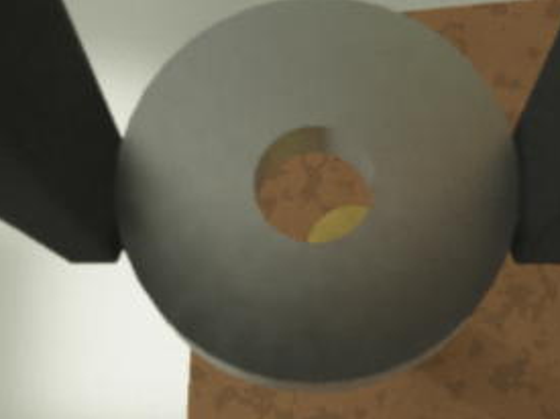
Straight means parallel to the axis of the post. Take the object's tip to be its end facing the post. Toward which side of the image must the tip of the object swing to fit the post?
Right

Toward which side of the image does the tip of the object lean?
Left
